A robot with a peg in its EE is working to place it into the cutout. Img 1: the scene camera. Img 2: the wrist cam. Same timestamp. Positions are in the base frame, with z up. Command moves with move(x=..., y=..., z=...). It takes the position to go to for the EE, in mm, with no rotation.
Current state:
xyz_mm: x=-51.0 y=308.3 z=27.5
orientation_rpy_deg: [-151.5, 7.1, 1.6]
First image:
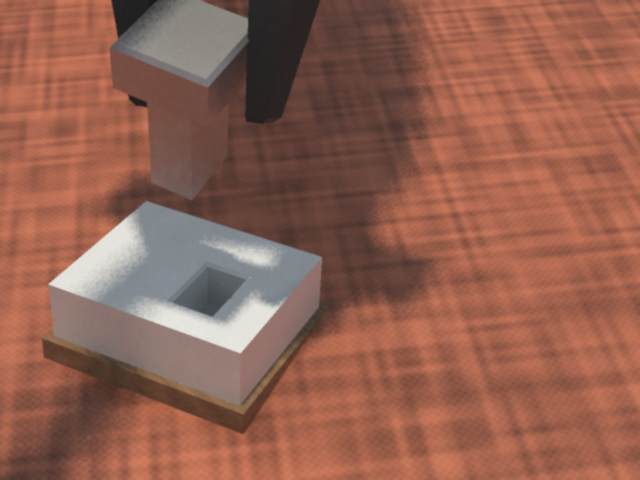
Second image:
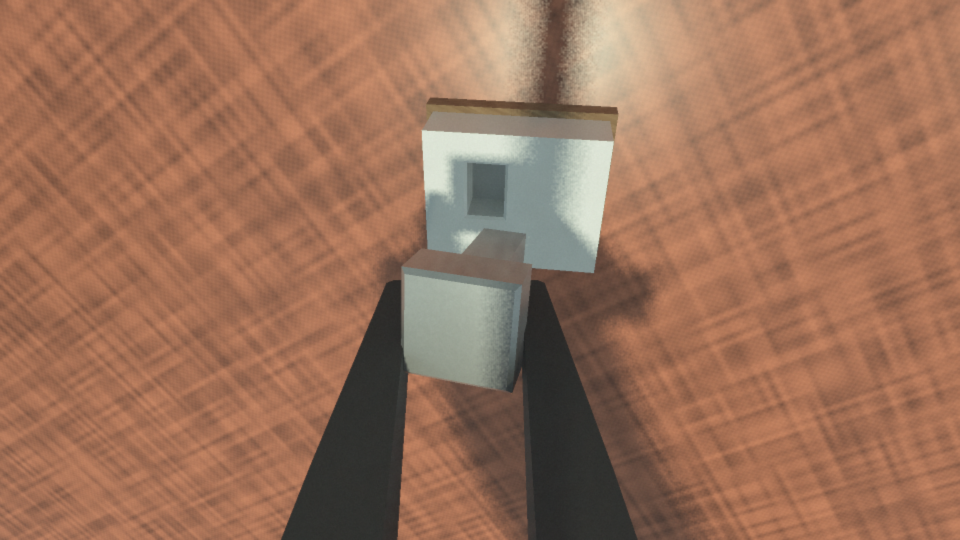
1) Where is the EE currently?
x=-51.0 y=308.3 z=27.5

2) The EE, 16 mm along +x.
move(x=-35.0, y=308.3, z=27.5)

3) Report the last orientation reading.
[-151.5, 7.1, 1.6]
